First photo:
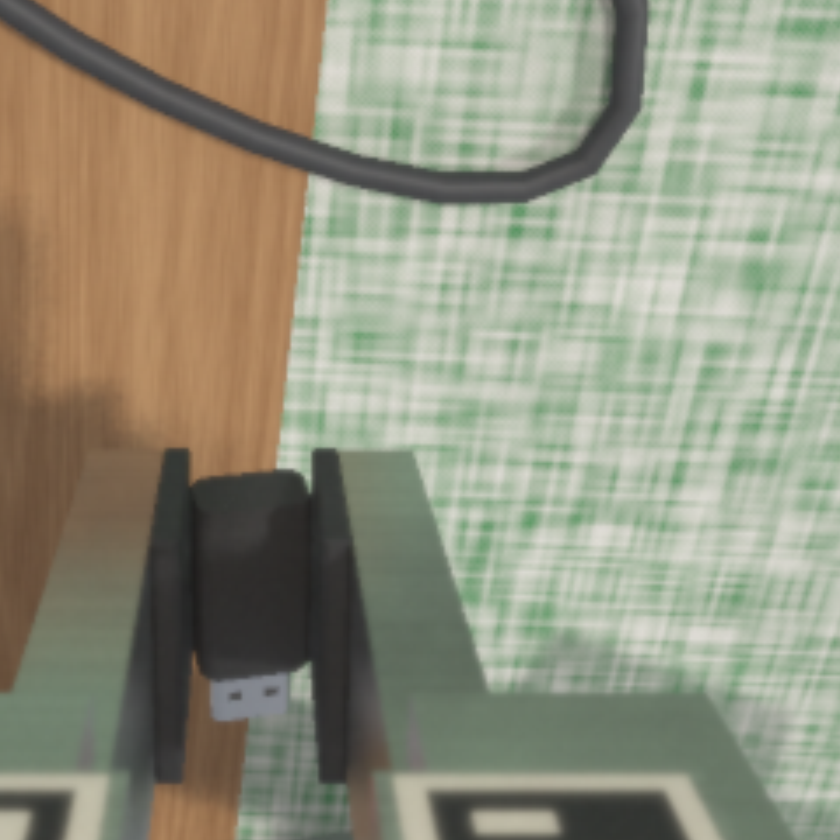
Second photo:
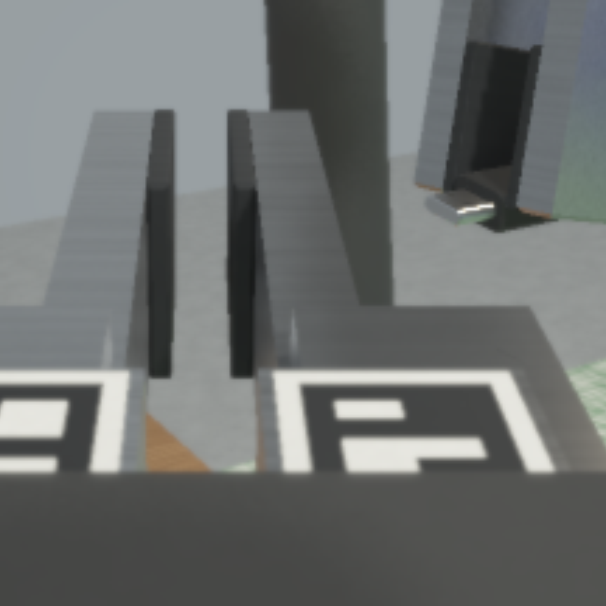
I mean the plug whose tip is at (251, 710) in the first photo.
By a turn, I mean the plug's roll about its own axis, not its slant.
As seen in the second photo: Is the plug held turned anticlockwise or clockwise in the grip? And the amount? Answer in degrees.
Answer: 11° clockwise
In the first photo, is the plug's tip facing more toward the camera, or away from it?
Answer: away
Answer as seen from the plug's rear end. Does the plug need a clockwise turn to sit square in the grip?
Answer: yes
